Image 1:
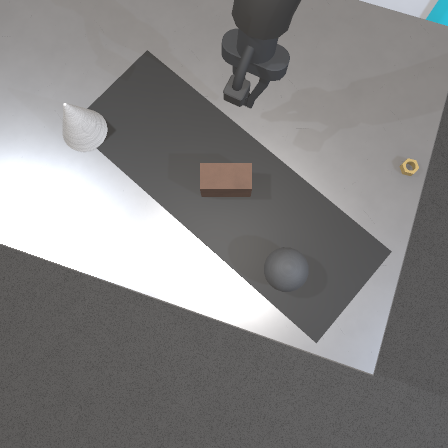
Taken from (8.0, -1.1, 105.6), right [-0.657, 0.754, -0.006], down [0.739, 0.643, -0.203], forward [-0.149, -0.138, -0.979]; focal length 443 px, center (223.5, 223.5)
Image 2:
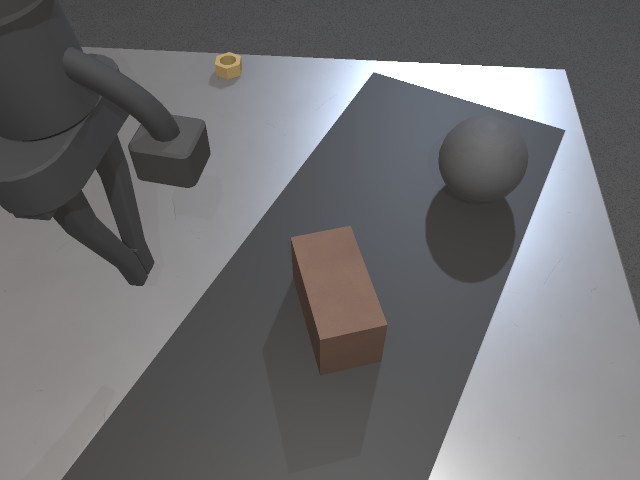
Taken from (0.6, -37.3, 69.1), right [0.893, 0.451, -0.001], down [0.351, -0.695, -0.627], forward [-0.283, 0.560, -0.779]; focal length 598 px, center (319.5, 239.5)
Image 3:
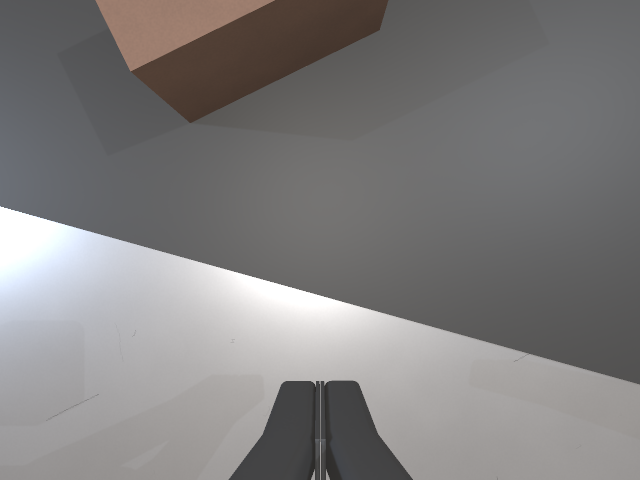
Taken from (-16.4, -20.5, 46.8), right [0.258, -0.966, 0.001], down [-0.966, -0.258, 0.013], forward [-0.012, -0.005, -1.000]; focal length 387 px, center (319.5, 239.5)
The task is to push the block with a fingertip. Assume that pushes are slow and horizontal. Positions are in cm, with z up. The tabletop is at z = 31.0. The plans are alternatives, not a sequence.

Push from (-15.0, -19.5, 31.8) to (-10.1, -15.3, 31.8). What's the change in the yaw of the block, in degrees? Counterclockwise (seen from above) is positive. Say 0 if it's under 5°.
-27

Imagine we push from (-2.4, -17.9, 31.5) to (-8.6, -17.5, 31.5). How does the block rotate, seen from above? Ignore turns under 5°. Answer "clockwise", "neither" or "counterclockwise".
clockwise

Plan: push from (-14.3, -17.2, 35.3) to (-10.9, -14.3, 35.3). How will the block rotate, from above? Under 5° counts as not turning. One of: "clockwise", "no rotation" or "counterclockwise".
clockwise

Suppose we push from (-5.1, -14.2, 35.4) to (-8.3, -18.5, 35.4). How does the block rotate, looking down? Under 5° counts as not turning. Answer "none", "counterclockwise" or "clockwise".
clockwise

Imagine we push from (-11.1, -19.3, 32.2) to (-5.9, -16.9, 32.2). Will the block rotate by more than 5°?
Yes.

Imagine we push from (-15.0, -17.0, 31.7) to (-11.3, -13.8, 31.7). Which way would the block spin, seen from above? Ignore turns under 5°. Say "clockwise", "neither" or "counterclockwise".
clockwise

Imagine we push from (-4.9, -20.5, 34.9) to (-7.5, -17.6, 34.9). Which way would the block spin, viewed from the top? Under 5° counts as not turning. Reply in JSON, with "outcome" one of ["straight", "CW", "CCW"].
{"outcome": "straight"}

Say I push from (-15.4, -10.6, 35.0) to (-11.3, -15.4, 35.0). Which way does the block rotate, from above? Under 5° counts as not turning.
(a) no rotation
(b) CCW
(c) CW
b

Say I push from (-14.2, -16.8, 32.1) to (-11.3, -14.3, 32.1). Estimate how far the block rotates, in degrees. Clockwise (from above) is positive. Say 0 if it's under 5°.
22

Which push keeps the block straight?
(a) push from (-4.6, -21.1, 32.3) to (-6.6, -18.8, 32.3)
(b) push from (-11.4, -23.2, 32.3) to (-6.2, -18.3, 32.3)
(a)
